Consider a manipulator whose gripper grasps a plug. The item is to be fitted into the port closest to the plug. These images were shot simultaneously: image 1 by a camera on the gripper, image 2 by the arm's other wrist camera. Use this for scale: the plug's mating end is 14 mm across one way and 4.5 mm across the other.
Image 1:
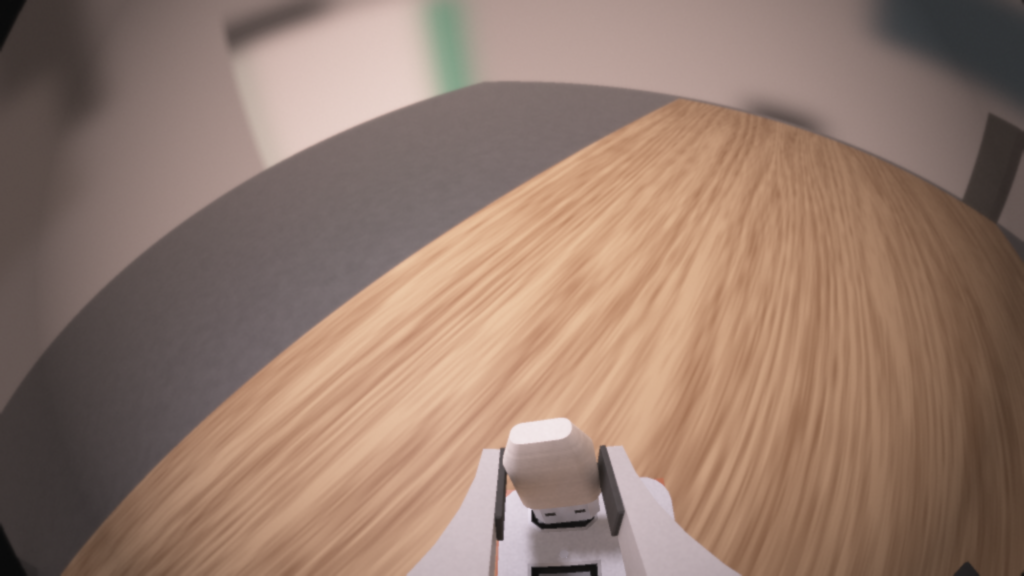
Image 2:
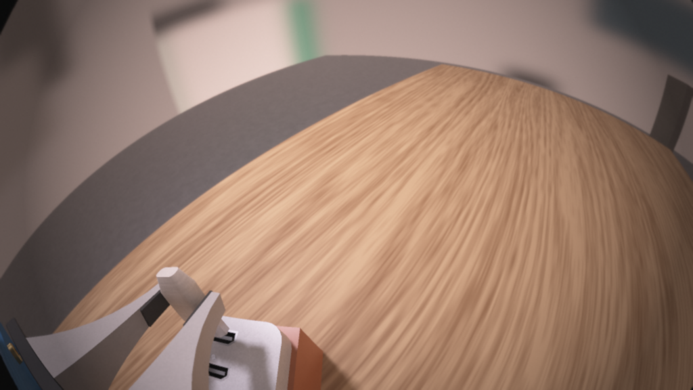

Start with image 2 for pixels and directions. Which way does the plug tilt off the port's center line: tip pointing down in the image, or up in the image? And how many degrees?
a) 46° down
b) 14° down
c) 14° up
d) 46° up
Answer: b
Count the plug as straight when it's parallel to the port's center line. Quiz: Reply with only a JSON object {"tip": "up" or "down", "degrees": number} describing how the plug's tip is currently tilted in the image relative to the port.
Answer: {"tip": "down", "degrees": 14}
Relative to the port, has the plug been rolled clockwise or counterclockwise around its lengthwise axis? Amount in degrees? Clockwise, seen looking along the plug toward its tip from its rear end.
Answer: 0°
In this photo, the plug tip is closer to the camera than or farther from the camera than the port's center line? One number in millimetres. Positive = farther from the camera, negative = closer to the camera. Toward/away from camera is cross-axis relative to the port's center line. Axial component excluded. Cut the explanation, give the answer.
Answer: -1.1
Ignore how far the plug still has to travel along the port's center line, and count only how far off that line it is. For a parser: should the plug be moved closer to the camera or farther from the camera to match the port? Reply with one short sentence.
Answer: It should be moved farther from the camera.
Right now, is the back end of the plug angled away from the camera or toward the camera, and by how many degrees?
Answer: Away from the camera, 14 degrees
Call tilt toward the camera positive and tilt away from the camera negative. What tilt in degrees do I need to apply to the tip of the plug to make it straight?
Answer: -14°
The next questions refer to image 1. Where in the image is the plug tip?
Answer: (568, 513)
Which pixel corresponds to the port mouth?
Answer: (562, 518)
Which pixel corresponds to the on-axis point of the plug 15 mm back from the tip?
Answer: (555, 476)
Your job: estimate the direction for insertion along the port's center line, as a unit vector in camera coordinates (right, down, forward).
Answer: [0.09, 0.75, 0.65]
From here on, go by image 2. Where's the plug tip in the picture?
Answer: (213, 331)
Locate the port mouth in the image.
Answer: (219, 336)
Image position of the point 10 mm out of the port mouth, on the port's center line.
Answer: (204, 326)
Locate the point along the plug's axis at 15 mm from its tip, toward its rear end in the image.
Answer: (189, 303)
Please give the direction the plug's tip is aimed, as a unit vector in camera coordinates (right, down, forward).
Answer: [0.24, 0.89, 0.38]
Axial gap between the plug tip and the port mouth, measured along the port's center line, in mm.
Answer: 5.4 mm
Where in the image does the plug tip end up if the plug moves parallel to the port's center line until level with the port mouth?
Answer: (221, 336)
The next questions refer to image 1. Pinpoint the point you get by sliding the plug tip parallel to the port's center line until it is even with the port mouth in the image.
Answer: (567, 518)
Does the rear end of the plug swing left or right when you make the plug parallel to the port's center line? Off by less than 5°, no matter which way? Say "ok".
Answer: right
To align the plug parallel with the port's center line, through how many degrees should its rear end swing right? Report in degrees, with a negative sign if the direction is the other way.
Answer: 9
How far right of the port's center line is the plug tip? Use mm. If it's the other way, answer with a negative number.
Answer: 1.2
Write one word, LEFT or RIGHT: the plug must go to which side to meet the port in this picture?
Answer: LEFT
